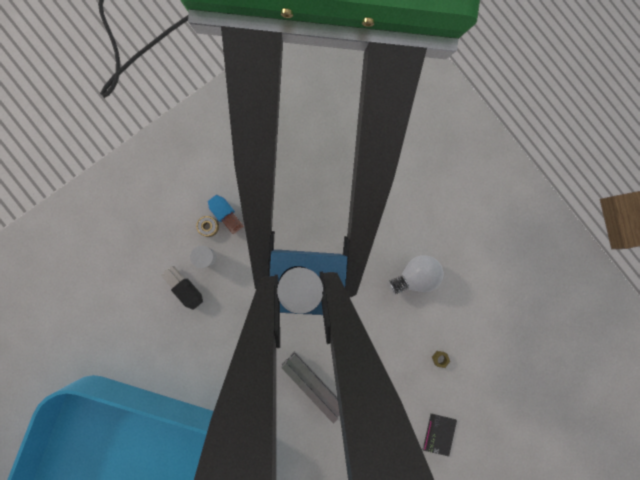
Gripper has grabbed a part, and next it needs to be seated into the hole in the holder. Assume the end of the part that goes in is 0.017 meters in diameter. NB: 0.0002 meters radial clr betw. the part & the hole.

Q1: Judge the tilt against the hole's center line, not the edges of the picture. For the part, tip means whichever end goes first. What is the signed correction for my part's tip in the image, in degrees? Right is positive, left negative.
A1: 2.1°
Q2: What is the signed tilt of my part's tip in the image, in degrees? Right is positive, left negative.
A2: -2.1°
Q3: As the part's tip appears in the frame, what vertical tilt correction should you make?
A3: Tip tilted up
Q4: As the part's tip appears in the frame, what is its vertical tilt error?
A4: Tip tilted down
